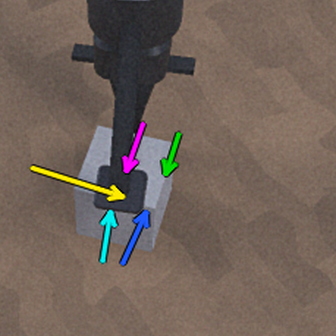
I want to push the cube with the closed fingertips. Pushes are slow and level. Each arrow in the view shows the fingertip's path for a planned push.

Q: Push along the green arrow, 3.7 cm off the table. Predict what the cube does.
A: It slides, and turns clockwise by about 15° (seen from above).
